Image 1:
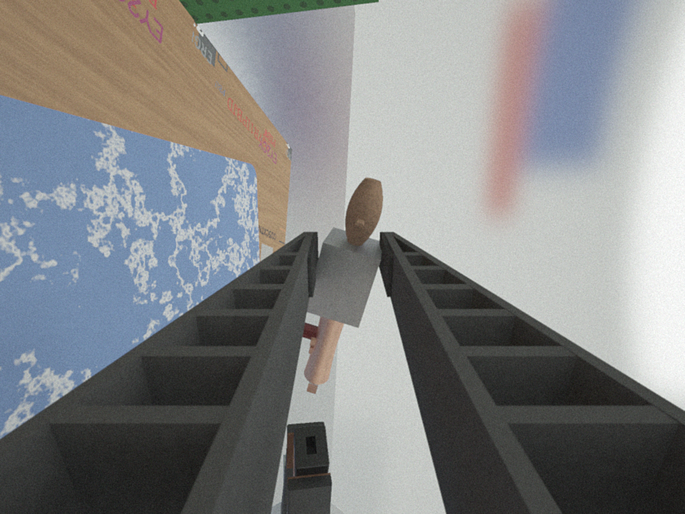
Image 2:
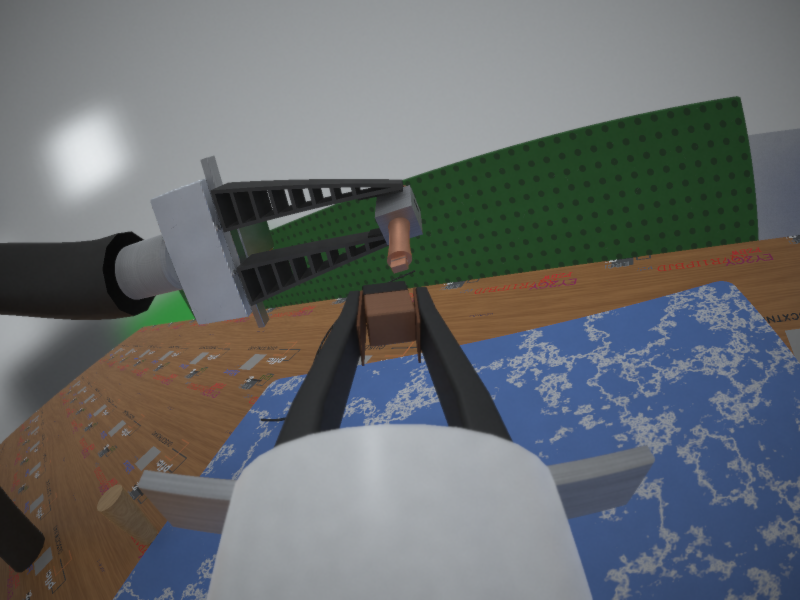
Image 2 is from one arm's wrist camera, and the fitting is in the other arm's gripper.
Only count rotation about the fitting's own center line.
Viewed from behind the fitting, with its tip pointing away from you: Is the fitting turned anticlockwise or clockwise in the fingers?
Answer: Clockwise
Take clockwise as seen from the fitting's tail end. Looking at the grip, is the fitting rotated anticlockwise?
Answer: No
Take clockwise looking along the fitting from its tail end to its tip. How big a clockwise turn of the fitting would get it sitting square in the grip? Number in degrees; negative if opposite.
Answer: -8
